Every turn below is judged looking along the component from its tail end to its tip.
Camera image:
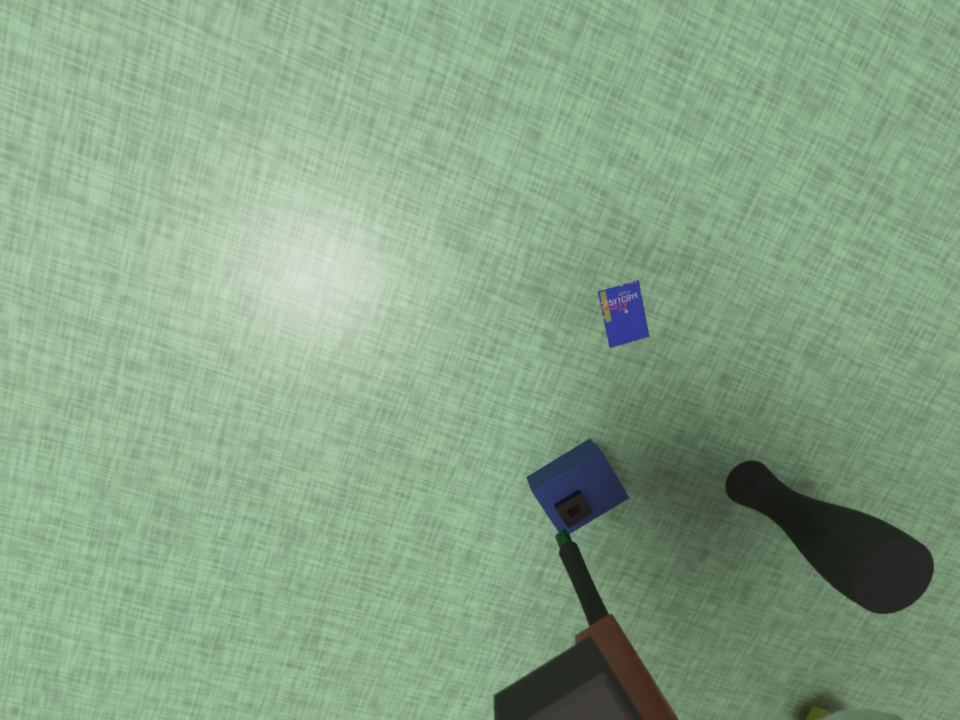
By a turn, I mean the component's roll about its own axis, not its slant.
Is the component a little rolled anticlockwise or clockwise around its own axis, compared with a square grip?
Anticlockwise
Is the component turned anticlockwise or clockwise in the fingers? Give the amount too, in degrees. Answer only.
Anticlockwise, 11 deg
